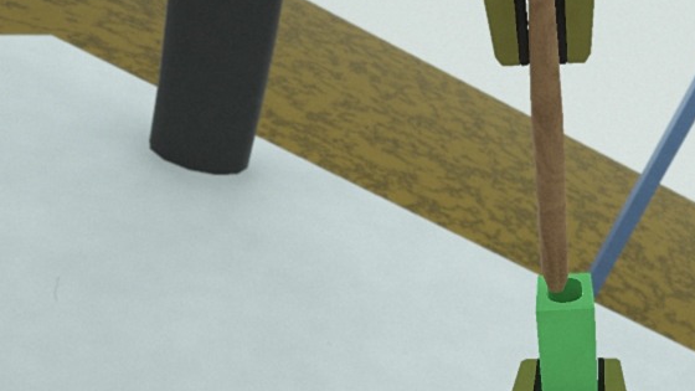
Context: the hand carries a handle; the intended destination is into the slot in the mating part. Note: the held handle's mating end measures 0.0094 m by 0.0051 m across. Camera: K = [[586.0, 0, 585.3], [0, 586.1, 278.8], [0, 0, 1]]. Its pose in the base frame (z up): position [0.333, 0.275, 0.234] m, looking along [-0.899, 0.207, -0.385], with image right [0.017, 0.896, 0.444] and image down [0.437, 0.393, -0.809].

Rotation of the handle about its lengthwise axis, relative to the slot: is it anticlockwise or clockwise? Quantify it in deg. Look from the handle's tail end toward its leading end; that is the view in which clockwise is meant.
anticlockwise, 6.9°
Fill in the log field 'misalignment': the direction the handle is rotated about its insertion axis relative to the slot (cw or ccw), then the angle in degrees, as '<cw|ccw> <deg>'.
ccw 6.9
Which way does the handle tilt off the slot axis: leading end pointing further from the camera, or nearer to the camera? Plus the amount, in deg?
further, 10.1°
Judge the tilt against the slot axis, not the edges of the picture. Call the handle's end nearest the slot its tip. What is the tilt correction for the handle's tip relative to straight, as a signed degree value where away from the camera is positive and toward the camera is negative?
-10.1°
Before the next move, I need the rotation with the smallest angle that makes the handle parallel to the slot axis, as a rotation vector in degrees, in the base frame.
[1, -9, -5]
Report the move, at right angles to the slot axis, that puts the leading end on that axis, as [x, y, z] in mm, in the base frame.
[-2.1, 1.5, 0.8]
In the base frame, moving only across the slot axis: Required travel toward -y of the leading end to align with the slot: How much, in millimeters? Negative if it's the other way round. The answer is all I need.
-1.5
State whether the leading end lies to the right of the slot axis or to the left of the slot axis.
left
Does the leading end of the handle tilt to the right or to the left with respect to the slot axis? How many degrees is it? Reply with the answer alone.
left, 0.7°
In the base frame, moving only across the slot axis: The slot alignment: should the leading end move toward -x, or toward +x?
-x
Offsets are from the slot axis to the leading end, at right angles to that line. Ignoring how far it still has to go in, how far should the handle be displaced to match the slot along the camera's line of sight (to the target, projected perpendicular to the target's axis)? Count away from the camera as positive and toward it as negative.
+2.1 mm
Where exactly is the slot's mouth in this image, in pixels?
(564, 289)
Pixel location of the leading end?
(555, 285)
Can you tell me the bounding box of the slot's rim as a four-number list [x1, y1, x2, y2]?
[546, 277, 582, 302]
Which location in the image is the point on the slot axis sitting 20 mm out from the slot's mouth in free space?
(559, 199)
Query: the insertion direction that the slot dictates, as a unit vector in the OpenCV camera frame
[0.03, 0.90, 0.44]
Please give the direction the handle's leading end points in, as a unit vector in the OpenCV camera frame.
[0.01, 0.81, 0.59]
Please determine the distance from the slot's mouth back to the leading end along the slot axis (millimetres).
2.2 mm
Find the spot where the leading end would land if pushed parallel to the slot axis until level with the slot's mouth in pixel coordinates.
(555, 294)
